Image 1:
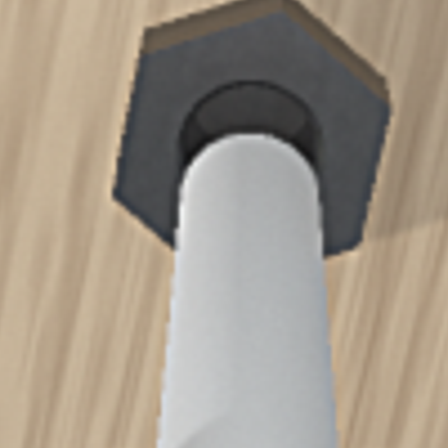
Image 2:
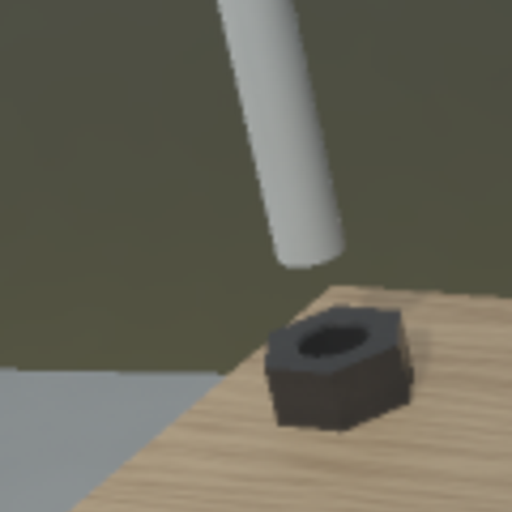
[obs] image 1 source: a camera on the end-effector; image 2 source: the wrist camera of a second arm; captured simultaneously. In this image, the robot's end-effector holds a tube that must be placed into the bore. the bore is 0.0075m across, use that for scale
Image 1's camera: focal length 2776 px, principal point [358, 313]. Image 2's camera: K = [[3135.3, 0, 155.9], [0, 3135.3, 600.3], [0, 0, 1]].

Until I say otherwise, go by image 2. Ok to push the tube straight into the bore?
Yes. It's lined up and straight, so push it straight in.
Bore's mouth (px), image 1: [251, 153]
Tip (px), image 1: [249, 200]
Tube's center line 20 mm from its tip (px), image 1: [248, 320]
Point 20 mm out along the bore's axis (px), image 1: [250, 256]
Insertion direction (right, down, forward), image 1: [-0.03, -0.31, 0.95]
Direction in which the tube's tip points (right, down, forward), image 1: [-0.03, -0.31, 0.95]
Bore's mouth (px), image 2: [332, 338]
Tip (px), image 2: [311, 251]
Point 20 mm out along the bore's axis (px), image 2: [292, 164]
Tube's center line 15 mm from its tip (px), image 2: [281, 117]
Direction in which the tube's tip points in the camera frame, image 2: [0.23, 0.85, 0.48]
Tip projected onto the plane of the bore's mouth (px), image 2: [331, 338]
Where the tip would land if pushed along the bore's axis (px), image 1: [250, 151]
